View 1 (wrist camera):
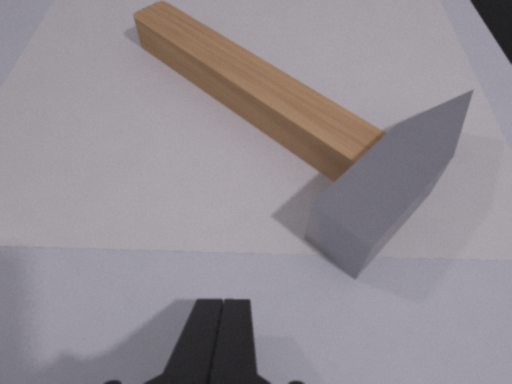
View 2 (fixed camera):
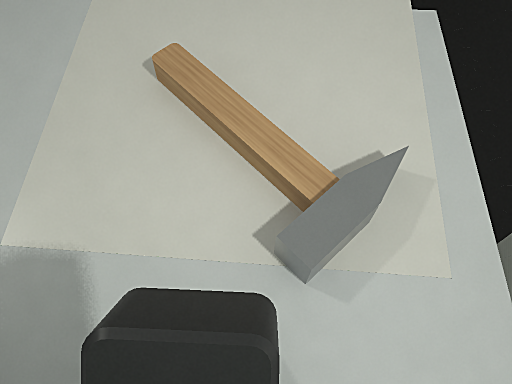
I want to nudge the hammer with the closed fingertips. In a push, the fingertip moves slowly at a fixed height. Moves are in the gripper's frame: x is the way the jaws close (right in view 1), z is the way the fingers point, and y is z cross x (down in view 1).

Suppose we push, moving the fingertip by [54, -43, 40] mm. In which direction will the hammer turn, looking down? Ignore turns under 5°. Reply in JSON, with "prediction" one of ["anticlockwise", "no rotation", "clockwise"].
{"prediction": "no rotation"}

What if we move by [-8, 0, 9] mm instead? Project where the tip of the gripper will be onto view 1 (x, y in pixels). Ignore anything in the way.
[204, 310]
